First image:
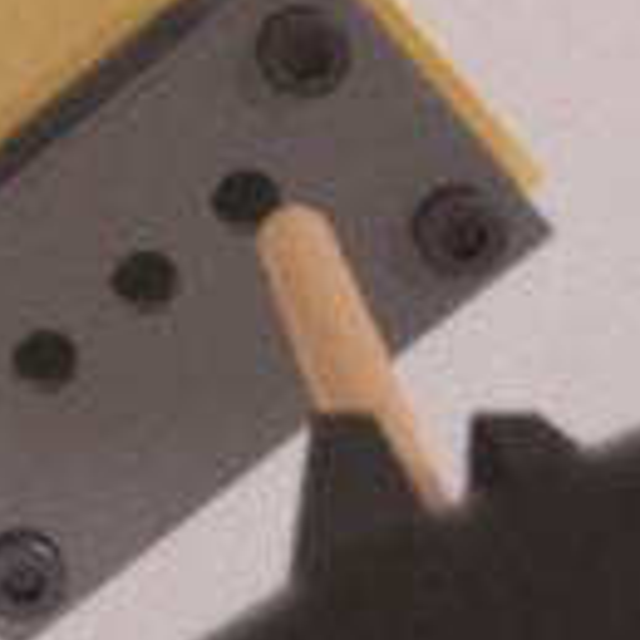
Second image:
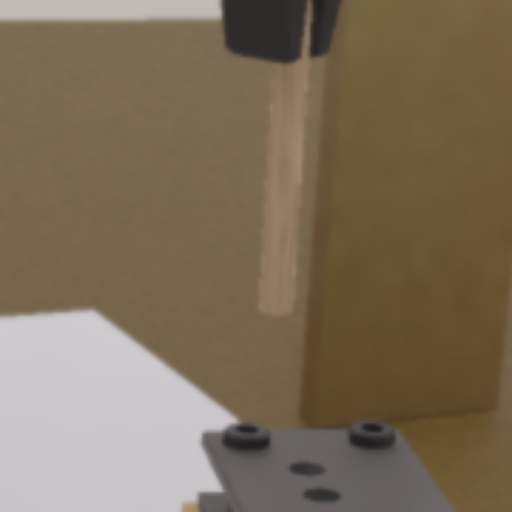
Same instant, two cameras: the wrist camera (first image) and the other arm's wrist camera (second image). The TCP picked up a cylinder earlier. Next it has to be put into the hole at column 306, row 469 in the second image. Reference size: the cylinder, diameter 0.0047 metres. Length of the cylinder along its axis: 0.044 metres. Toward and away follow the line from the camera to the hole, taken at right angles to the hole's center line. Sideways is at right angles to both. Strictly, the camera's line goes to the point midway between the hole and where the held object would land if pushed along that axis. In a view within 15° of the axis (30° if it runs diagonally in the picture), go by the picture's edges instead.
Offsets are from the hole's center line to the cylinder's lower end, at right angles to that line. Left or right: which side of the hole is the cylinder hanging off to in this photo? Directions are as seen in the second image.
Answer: left
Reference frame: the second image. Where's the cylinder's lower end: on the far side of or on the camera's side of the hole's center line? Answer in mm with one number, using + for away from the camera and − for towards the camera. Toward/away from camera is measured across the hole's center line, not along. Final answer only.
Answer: 2
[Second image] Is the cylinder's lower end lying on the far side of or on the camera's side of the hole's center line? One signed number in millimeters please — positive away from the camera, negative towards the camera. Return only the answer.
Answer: 2
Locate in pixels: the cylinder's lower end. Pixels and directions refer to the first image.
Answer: (295, 241)
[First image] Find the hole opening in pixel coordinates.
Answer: (246, 201)
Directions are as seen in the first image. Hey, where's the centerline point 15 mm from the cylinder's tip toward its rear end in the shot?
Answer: (337, 344)
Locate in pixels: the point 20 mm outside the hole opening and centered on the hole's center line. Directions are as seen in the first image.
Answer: (295, 316)
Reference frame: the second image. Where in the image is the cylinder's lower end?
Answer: (276, 309)
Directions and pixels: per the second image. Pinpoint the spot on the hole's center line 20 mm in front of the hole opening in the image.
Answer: (317, 334)
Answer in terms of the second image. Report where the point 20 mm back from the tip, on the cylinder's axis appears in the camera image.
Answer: (284, 171)
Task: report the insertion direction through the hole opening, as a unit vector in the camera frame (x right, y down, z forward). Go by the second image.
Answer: [-0.10, 0.95, 0.28]
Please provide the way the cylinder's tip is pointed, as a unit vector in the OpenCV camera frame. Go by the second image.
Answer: [-0.09, 0.95, 0.30]
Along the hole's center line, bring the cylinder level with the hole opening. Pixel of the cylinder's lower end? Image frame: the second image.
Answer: (265, 460)
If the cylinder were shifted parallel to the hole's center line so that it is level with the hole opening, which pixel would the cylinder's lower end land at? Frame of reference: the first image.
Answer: (239, 121)
